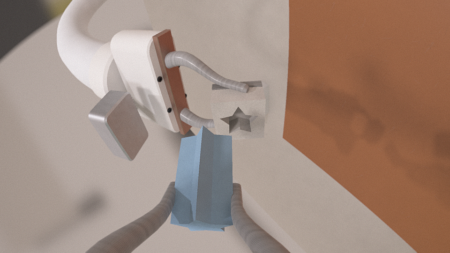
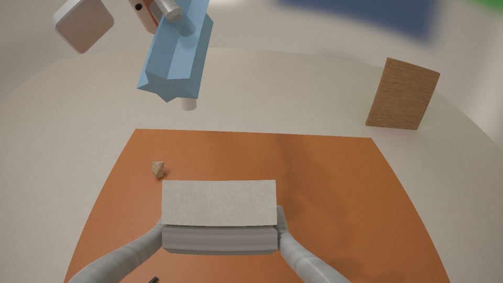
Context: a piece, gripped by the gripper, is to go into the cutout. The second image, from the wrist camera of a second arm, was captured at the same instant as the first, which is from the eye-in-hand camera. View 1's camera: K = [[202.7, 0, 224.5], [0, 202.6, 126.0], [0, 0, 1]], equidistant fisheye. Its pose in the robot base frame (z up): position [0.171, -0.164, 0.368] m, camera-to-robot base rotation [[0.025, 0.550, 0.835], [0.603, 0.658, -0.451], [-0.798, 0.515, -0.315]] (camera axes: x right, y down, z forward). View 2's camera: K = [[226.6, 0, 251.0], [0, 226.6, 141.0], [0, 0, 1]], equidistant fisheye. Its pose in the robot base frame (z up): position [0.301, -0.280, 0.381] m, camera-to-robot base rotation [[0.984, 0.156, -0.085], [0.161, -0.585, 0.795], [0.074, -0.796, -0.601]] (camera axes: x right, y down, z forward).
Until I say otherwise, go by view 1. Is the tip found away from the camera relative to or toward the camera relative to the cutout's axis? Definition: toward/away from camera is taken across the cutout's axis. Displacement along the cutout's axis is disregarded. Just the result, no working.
toward
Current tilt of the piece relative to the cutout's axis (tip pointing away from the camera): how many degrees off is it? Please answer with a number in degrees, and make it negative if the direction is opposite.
-5
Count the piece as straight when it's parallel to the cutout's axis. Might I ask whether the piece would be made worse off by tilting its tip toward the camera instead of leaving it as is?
Yes
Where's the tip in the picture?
(207, 141)
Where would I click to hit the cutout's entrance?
(239, 121)
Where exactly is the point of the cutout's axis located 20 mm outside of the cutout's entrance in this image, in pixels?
(240, 144)
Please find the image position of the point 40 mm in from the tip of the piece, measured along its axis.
(203, 220)
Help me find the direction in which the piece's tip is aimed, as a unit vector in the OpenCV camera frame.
[0.00, -0.77, 0.64]
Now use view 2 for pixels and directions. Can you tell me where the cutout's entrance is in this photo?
(222, 185)
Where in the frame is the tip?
(166, 88)
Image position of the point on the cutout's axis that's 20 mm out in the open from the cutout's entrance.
(222, 136)
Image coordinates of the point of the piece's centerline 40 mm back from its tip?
(188, 15)
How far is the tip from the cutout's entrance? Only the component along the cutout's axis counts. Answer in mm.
33.7 mm
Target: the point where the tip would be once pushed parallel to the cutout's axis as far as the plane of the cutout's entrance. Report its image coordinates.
(158, 180)
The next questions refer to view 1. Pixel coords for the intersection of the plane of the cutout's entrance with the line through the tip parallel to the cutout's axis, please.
(211, 100)
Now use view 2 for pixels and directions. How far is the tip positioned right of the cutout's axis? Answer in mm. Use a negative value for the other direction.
-23.2
